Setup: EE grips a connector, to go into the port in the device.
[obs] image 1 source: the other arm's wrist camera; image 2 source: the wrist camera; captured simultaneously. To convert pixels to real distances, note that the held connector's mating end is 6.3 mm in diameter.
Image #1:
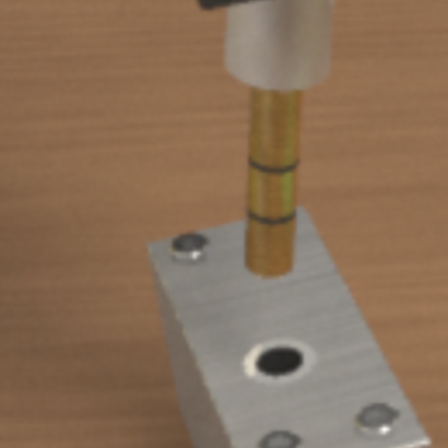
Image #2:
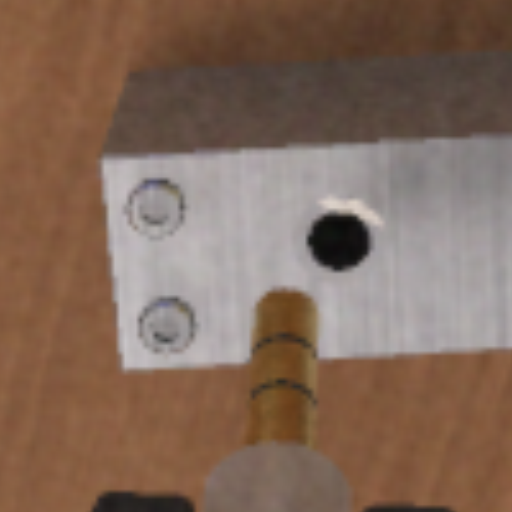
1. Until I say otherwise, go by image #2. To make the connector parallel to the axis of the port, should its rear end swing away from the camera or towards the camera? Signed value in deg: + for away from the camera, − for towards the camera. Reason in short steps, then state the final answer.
If it were straight, the connector would be seen about 23° from end-on
It's seen about 32° from end-on
Its rear end leans 32 - 23 = 9° away from the camera, so its tip points towards the camera
Answer: -9
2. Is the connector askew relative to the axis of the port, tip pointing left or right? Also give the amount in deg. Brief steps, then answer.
Tip at (286,310)
30 mm back along its center line: (277,502)
If it were straight, that would be at (278,450)
The difference has a component of 0.3 px left
At about 12.03 px/mm, that's 0.3 / 12.03 = 0.0 mm
Its rear end leans asin(0.0 / 30) = 0° that way
Answer: 0 deg
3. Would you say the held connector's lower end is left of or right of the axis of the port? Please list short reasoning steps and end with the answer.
Tip at (286,310), port at (339,241)
Gap along the axis ≈ 19.2 mm
Pushed straight in, it lands at (290,240)
Its miss has a component of 49.1 px left
Scale that way ≈ 9.52 px/mm
Offset = 49.1 / 9.52 = 5.2 mm
Answer: left
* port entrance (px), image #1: (279,361)
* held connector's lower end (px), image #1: (268,269)
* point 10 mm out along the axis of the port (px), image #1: (270,303)
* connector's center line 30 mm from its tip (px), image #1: (277,64)
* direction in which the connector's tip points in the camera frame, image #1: [-0.14, 0.78, 0.61]
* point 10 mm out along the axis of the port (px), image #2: (339,276)
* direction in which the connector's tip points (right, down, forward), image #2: [-0.03, -0.49, 0.87]
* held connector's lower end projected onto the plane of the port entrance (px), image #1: (287,383)
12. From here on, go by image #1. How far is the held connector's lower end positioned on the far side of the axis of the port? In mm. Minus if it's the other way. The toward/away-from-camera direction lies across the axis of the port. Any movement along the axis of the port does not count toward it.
-5.1
